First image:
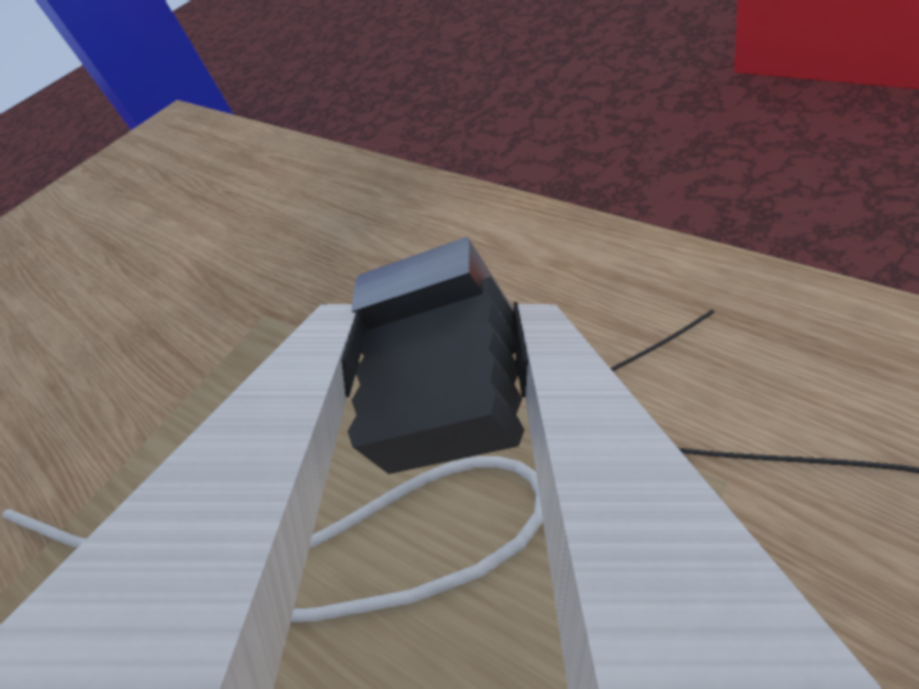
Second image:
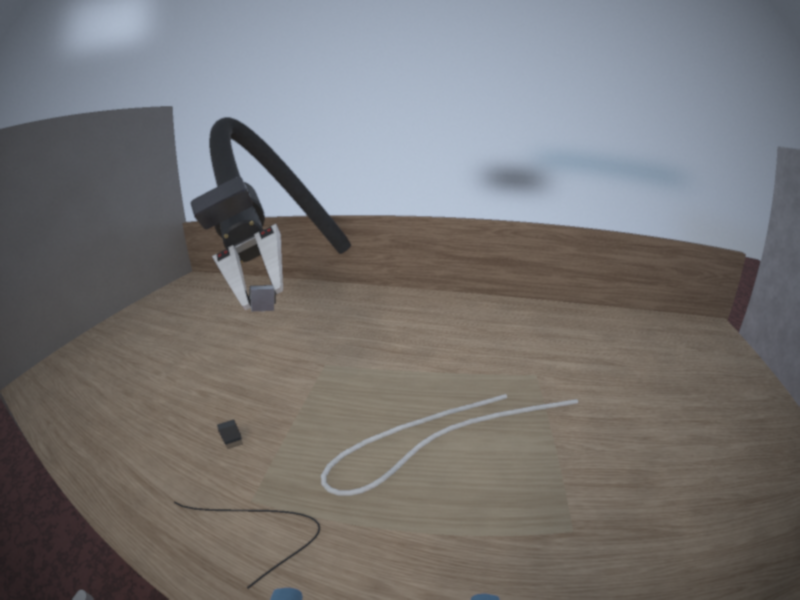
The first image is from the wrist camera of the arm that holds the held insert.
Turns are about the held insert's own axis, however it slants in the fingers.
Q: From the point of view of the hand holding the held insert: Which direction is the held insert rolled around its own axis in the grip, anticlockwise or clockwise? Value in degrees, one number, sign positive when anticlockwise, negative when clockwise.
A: 26
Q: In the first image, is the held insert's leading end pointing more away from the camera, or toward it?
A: away
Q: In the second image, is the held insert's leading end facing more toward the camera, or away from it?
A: toward
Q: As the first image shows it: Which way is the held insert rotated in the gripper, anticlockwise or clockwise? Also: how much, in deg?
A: 26° anticlockwise
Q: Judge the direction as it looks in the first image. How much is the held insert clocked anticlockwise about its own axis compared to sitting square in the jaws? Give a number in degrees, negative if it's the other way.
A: 26
